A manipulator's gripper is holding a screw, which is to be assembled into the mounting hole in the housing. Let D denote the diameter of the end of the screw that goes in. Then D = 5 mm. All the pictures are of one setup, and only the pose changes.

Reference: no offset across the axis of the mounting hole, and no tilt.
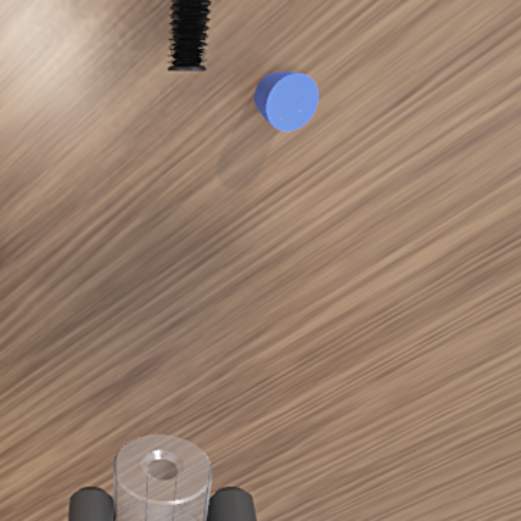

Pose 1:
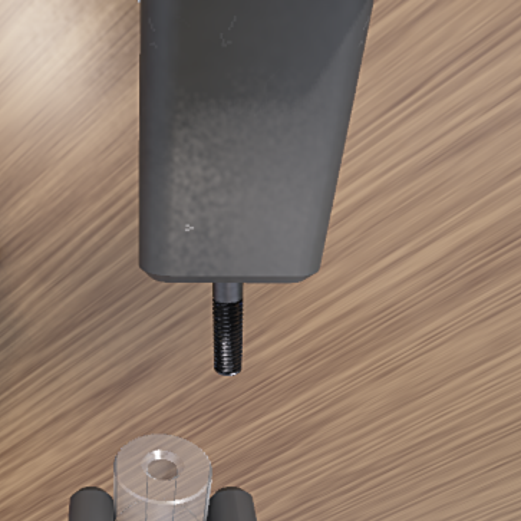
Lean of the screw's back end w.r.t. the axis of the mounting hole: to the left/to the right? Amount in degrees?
6 degrees left
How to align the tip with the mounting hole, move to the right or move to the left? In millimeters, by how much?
10 mm left
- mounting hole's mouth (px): (162, 464)
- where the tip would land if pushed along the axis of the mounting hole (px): (216, 451)

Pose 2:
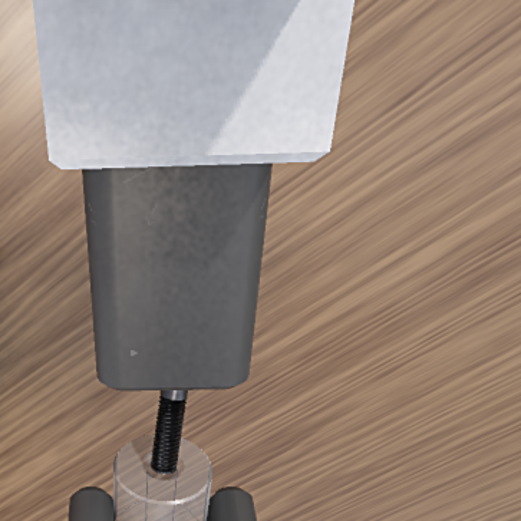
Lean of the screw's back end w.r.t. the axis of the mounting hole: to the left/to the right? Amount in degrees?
4 degrees right
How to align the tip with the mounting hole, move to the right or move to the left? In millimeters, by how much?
0 mm
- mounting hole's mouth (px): (162, 464)
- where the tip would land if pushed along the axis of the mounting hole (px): (162, 471)

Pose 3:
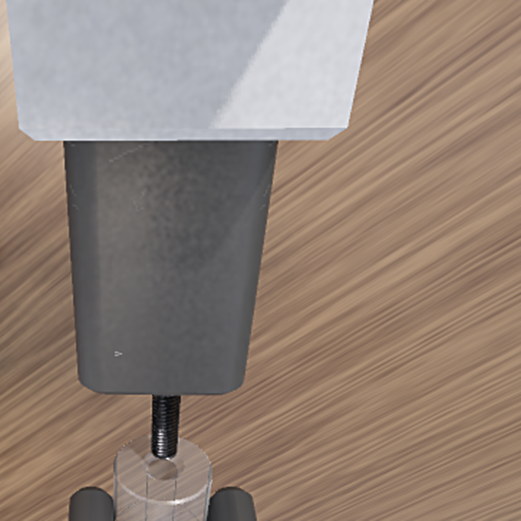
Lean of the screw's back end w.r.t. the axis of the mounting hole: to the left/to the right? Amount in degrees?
1 degree left
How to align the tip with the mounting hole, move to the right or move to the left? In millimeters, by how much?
0 mm
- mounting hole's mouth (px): (162, 464)
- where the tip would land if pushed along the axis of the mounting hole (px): (163, 464)

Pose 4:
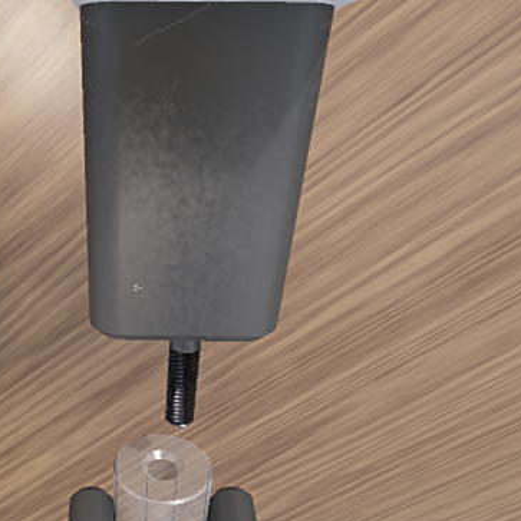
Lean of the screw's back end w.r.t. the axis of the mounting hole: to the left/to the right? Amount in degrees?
0 degrees
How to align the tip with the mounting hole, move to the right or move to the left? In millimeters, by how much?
2 mm left
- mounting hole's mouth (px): (162, 464)
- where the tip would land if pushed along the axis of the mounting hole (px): (174, 476)

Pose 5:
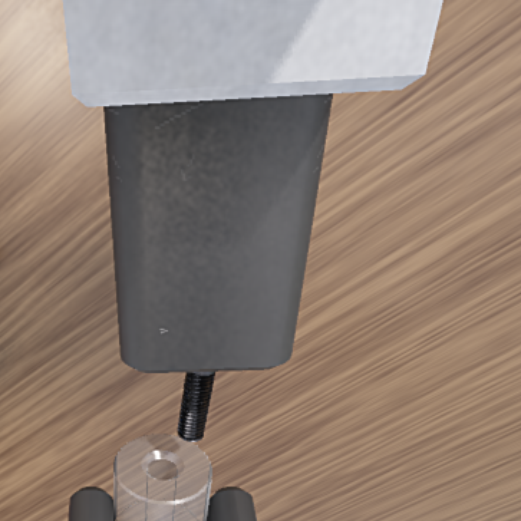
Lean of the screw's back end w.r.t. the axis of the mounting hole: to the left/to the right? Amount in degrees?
3 degrees right
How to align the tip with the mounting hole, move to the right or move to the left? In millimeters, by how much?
5 mm left
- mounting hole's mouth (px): (162, 464)
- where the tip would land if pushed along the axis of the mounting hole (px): (187, 464)

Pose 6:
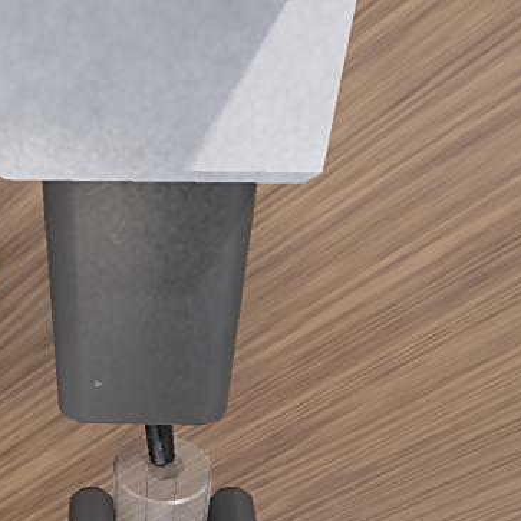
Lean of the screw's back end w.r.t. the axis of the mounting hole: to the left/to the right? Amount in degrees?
6 degrees left
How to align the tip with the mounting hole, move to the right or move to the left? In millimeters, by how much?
0 mm
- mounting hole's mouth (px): (162, 464)
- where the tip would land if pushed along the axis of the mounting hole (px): (162, 460)

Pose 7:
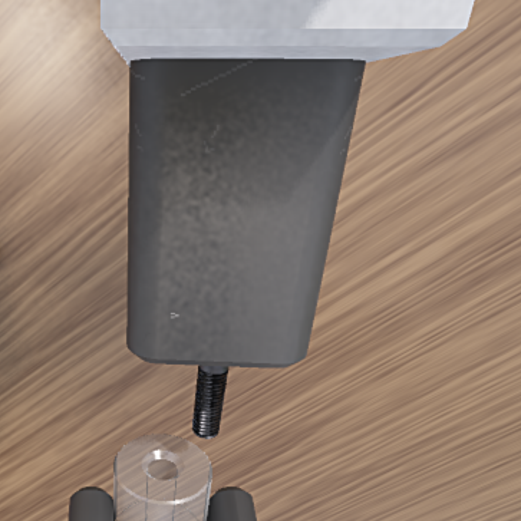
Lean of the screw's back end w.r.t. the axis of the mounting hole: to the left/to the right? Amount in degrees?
1 degree right
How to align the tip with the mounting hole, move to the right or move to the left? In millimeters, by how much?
7 mm left
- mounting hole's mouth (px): (162, 464)
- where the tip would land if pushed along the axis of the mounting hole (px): (201, 465)
